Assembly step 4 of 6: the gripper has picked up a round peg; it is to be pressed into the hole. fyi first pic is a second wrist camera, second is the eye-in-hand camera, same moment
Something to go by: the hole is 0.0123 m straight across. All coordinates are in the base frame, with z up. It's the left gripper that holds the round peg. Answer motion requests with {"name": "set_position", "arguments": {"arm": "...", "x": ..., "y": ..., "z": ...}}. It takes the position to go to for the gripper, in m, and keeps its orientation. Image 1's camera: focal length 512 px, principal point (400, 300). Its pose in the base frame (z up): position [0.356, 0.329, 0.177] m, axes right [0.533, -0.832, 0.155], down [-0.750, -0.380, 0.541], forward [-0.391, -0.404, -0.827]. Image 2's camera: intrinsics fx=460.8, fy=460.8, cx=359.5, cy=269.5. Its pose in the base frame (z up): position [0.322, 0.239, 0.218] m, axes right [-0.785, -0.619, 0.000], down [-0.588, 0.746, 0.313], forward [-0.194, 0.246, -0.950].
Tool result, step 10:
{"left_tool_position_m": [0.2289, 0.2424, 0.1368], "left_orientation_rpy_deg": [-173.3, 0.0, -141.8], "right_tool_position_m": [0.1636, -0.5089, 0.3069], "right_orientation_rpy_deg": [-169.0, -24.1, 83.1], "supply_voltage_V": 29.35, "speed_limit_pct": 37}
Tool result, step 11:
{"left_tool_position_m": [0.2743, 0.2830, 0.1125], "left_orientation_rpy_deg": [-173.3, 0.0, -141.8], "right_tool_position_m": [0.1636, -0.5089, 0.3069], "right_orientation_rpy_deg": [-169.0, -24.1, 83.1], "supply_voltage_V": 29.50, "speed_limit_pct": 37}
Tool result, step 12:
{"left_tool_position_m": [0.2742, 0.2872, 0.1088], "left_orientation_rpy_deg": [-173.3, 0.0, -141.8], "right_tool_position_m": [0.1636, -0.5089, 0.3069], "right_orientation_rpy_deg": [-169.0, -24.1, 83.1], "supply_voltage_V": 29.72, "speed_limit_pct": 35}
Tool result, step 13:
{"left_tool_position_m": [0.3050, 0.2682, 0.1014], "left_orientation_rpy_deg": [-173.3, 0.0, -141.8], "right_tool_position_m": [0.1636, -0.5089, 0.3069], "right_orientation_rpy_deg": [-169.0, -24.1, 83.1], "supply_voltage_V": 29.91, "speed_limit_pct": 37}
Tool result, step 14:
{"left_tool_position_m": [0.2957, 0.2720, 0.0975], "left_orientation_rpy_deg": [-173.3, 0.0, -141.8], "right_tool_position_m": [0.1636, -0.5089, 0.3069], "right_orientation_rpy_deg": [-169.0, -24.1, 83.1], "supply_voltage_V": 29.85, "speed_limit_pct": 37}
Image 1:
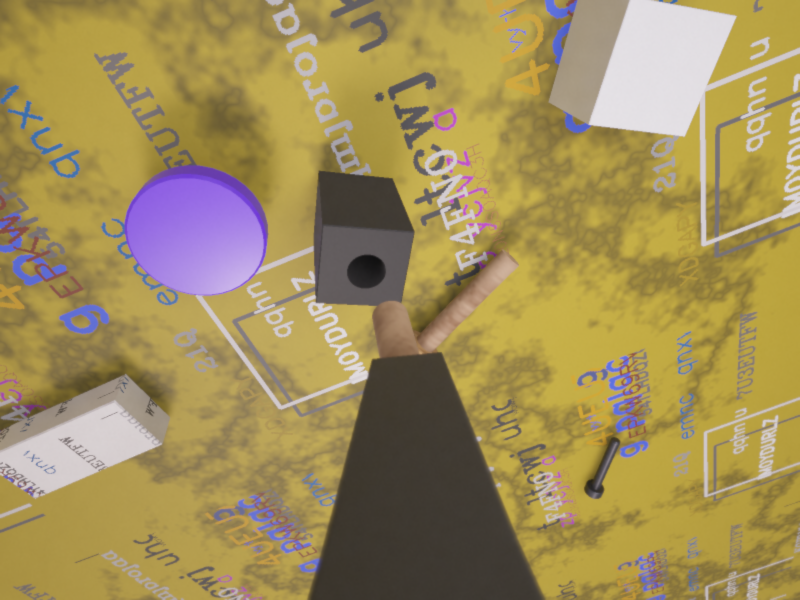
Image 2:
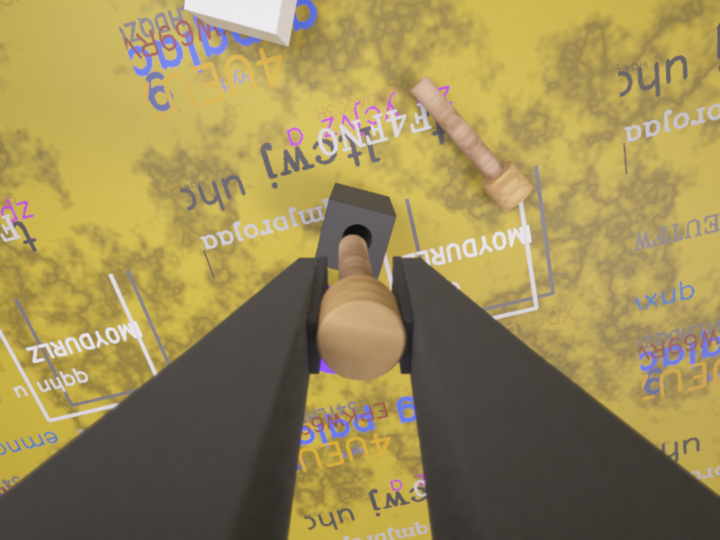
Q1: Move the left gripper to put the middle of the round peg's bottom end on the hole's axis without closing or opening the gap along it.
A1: {"name": "set_position", "arguments": {"arm": "left", "x": 0.2924, "y": 0.2741, "z": 0.0975}}
